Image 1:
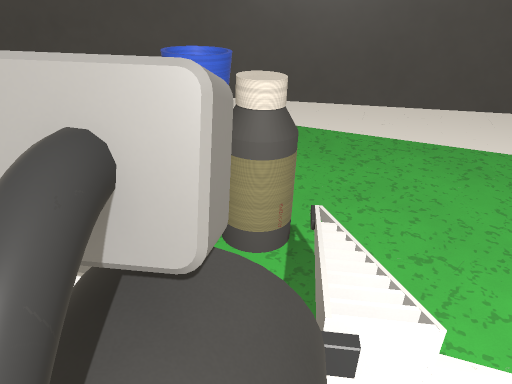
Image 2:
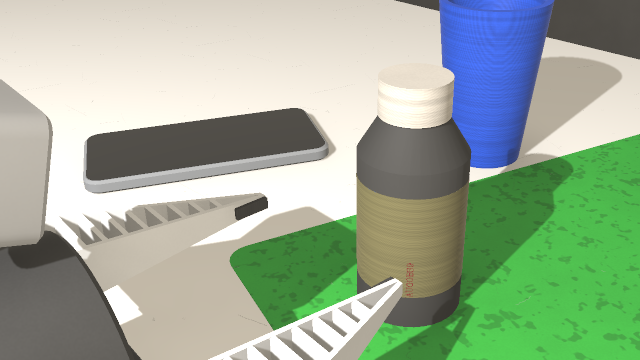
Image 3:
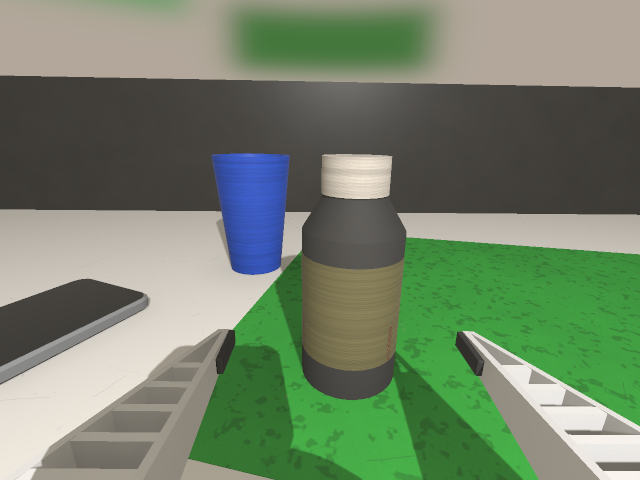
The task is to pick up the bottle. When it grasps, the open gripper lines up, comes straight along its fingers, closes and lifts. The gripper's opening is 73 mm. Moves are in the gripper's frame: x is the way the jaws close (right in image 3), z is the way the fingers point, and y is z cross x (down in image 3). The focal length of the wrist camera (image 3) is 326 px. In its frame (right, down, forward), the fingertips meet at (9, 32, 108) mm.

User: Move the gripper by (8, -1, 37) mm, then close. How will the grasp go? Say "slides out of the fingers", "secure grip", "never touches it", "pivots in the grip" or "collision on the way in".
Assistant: secure grip

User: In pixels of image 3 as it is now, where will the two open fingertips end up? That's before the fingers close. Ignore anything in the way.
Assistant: (274, 285) and (440, 286)
